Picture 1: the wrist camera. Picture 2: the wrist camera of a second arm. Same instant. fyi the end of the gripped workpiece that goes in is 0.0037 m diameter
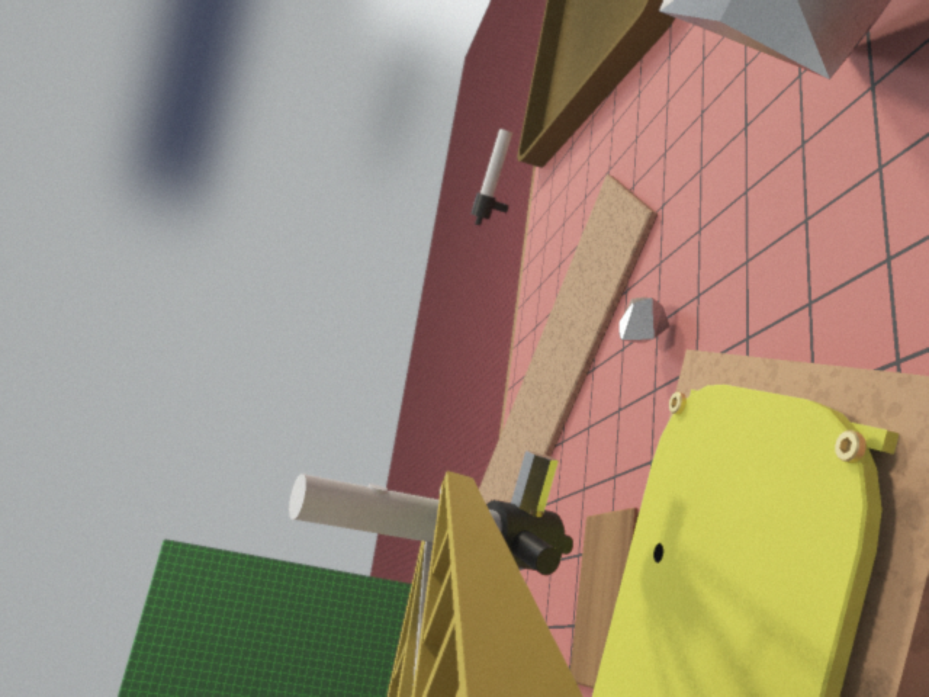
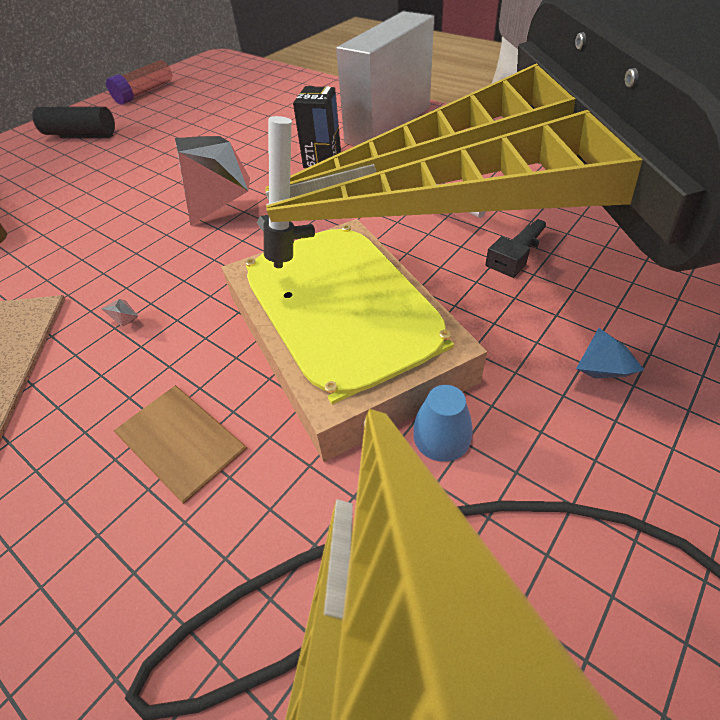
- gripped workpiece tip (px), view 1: (568, 545)
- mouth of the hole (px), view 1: (658, 552)
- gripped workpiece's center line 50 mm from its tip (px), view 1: (321, 500)
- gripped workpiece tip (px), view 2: (278, 266)
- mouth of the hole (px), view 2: (288, 295)
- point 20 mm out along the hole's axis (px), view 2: (279, 257)
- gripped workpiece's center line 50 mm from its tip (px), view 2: (280, 133)
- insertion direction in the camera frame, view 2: [0.05, 0.65, 0.76]
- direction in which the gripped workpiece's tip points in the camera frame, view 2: [-0.14, 0.74, 0.66]
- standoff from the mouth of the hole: 18 mm
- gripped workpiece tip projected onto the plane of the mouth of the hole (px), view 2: (286, 299)
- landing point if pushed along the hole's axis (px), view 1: (651, 561)
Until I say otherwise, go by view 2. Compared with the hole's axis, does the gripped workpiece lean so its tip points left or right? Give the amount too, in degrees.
left, 12 deg
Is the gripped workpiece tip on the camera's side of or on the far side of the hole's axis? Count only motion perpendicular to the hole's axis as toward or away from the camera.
camera's side
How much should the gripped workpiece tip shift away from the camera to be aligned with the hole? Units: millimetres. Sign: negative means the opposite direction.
3
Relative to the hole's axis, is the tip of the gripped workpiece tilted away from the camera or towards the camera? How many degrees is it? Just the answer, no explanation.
towards, 5 deg
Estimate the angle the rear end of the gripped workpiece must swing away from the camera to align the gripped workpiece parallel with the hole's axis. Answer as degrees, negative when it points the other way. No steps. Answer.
-5
